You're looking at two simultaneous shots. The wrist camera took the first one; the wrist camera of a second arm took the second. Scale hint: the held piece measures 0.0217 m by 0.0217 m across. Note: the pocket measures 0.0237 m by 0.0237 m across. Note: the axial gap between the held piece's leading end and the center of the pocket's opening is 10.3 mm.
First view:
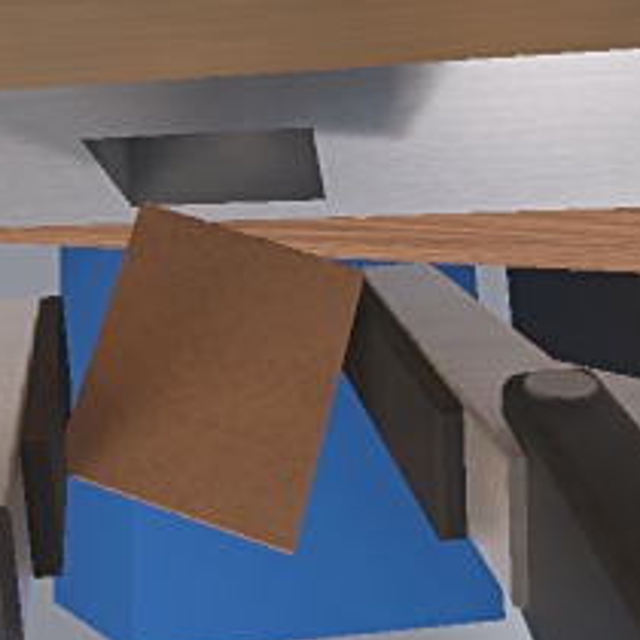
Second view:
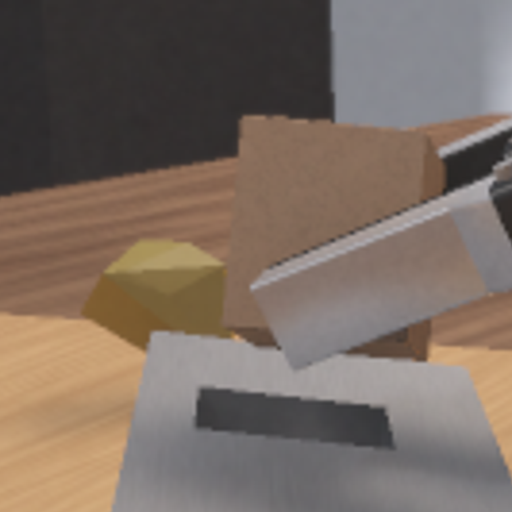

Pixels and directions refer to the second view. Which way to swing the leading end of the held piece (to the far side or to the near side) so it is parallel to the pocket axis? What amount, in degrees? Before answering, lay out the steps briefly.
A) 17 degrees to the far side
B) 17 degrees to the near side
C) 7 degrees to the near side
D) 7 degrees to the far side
If it were straight, the held piece would be seen about 79° from end-on
It's seen about 96° from end-on
Its rear end leans 96 - 79 = 17° to the far side, so its leading end points to the near side
Final answer: A
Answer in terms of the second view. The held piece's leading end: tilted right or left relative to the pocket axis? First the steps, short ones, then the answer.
Leading end at (328, 345)
20 mm back along its center line: (343, 184)
If it were straight, that would be at (348, 183)
The difference has a component of 4.5 px left
At about 8.42 px/mm, that's 4.5 / 8.42 = 0.5 mm
Its rear end leans asin(0.5 / 20) = 1° that way, so its leading end points right
Final answer: Right
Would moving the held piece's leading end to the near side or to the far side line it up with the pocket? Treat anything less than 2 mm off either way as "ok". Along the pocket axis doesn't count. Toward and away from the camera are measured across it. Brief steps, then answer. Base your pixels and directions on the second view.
The second view: leading end at (328, 345), pocket at (294, 417)
The first view: leading end at (243, 255), pocket at (211, 171)
Let g be the gap along the axis, d the offset away from the second view's camera, and s the offset to the right in the second view
s ≈ 3.0 mm
In the second view it looks 9.3 mm out along the axis: 0.98 g + 0.22 d = 9.3
In the first view it looks 3.3 mm across the axis (right is positive): -0.99 d - 0.11 s = 3.3
Solving: g = 10.3 mm, d = -3.7 mm
Final answer: Far side
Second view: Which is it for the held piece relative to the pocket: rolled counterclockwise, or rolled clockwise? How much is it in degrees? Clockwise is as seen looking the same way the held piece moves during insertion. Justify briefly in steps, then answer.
Across its leading end, its midline runs from (239, 337) to (417, 352)
Matched to the pocket, that would run from (237, 335) to (418, 354)
So it's rolled about 12° clockwise
Final answer: Clockwise, 12 degrees
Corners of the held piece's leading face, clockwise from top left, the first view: (141, 200), (365, 270), (329, 302), (145, 243)
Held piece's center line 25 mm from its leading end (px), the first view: (171, 501)
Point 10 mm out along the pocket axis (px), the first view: (211, 260)
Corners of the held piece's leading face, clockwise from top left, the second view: (221, 326), (407, 342), (427, 362), (255, 347)
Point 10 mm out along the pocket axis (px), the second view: (304, 338)
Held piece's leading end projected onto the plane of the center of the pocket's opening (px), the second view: (318, 426)
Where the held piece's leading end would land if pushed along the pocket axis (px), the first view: (242, 161)
